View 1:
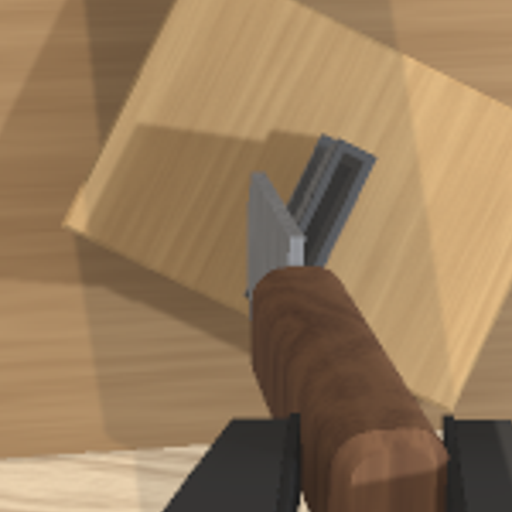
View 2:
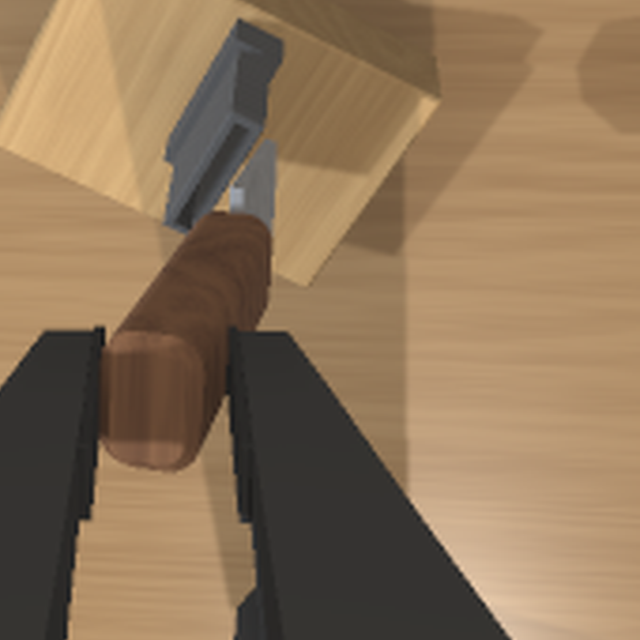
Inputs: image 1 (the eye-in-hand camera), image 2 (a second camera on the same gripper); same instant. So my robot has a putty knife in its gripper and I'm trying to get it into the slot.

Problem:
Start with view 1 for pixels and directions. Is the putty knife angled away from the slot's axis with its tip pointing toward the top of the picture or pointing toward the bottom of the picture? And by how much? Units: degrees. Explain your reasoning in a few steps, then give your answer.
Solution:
Tip at (250, 233)
50 mm back along its center line: (302, 337)
If it were straight, that would be at (257, 234)
The difference has a component of 104.3 px toward the bottom of the picture
At about 6.97 px/mm, that's 104.3 / 6.97 = 15.0 mm
Its rear end leans asin(15.0 / 50) = 17° that way, so its tip points toward the top of the picture
So: Up, 17 degrees
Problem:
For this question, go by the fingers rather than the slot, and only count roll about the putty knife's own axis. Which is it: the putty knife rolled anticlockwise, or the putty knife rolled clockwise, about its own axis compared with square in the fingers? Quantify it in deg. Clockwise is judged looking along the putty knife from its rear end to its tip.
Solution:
Clockwise, 2 degrees
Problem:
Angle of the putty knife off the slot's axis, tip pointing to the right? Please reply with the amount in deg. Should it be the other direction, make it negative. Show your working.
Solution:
Tip at (250, 233)
50 mm back along its center line: (302, 337)
If it were straight, that would be at (257, 234)
The difference has a component of 46.0 px to the right
At about 6.98 px/mm, that's 46.0 / 6.98 = 6.6 mm
Its rear end leans asin(6.6 / 50) = 8° that way, so its tip points to the left
So: -8
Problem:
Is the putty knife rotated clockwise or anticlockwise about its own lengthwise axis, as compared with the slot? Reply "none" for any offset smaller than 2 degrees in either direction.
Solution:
Anticlockwise
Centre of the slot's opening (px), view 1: (319, 227)
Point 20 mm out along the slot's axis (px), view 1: (327, 227)
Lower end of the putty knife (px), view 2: (272, 195)
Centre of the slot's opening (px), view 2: (212, 178)
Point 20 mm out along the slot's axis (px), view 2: (204, 233)
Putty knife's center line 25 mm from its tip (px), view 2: (251, 230)
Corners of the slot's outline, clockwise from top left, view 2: (235, 122), (253, 130), (190, 230), (173, 222)
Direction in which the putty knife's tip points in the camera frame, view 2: [0.23, -0.24, 0.94]
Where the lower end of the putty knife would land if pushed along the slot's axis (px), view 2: (273, 177)
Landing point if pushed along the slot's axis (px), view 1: (249, 233)
